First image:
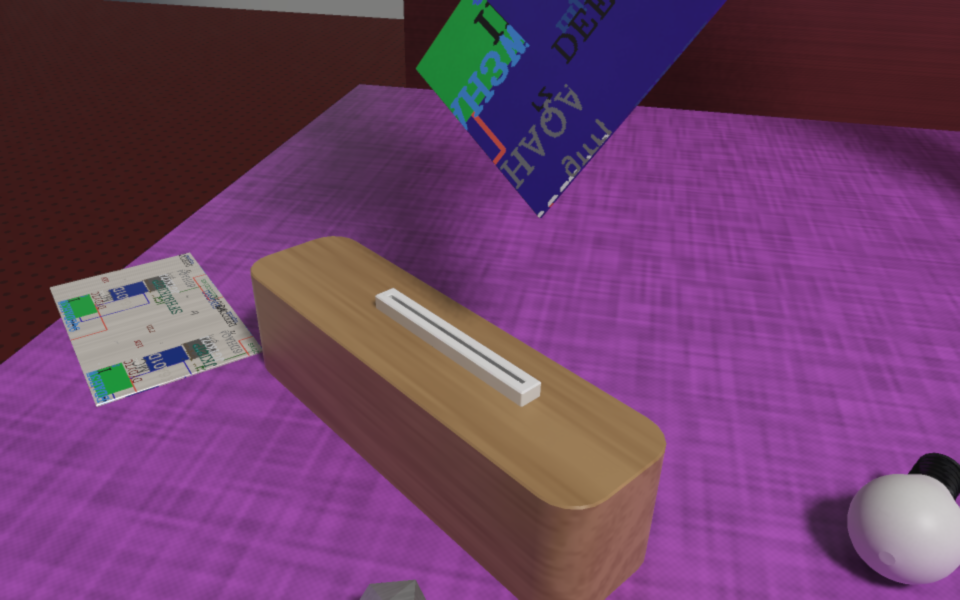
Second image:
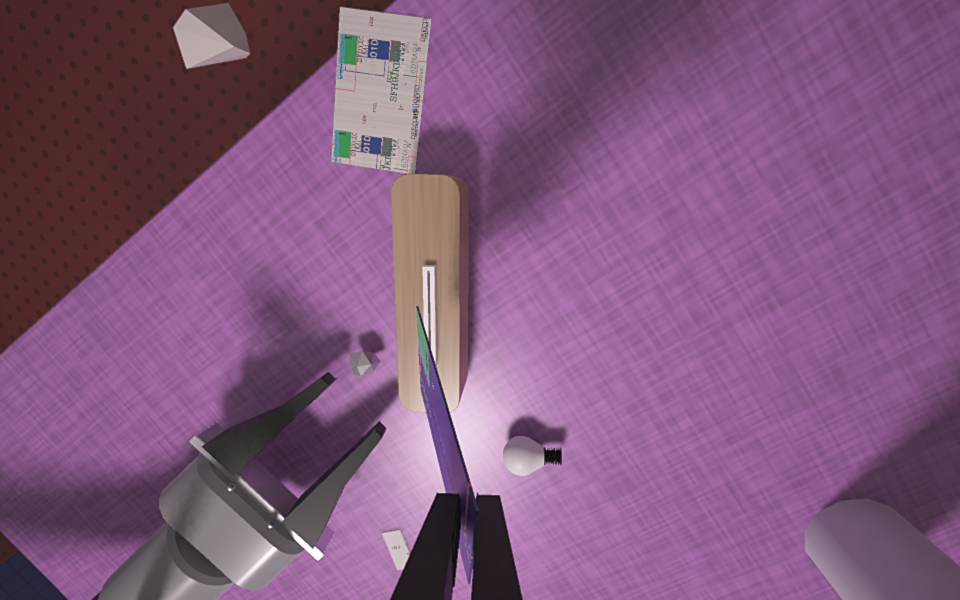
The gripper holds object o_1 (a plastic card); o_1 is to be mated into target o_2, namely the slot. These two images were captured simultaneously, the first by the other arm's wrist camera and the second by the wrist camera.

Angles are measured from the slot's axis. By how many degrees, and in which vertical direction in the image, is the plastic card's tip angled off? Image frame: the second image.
25° up

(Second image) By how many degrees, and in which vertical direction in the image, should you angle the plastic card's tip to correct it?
25° down

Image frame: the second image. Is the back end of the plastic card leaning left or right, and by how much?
Right, 23°

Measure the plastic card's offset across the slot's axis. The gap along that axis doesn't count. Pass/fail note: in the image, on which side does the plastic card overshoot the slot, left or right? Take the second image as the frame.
Right
